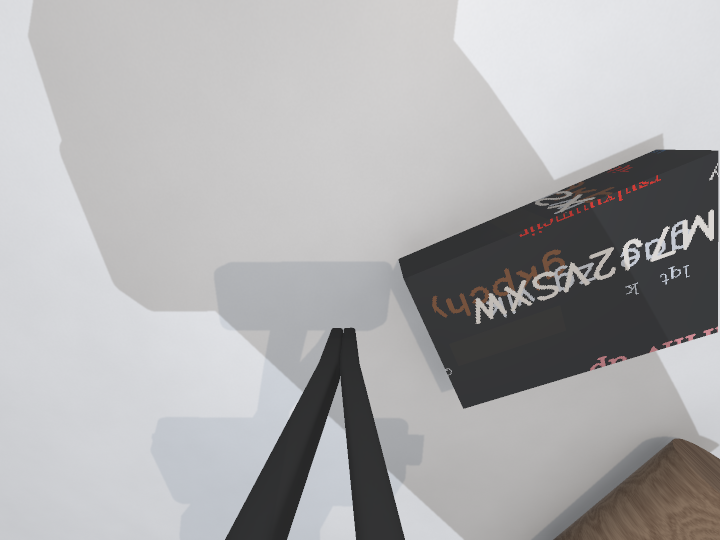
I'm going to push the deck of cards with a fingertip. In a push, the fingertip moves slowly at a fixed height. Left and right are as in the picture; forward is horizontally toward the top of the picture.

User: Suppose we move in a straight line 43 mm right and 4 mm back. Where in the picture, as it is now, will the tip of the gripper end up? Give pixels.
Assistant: (460, 348)

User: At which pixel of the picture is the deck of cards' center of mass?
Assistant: (549, 293)

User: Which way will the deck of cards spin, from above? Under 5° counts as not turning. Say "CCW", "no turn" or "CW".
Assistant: CCW

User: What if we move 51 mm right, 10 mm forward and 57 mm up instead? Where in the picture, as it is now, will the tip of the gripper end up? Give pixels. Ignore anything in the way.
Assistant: (619, 503)
